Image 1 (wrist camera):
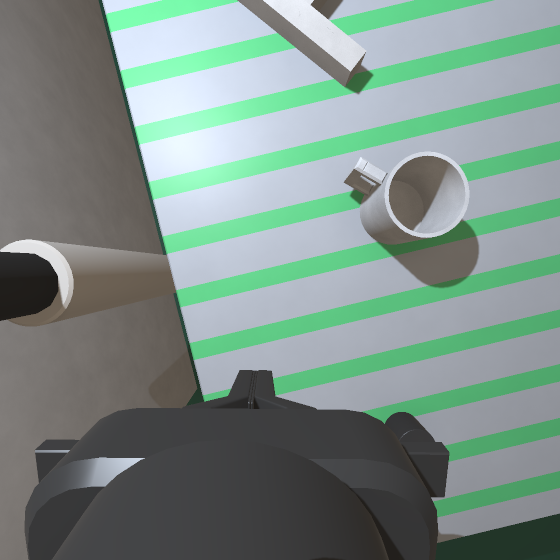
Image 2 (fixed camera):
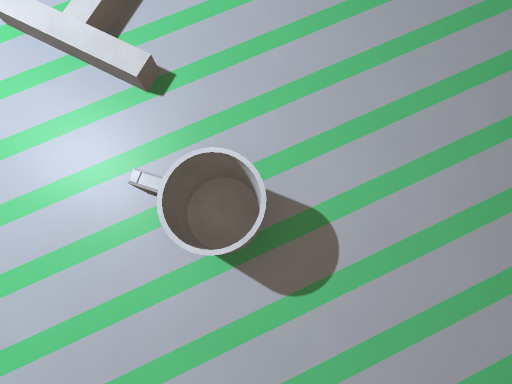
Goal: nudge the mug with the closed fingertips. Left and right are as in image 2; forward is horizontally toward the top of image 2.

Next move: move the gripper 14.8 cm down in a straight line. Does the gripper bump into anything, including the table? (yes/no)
no
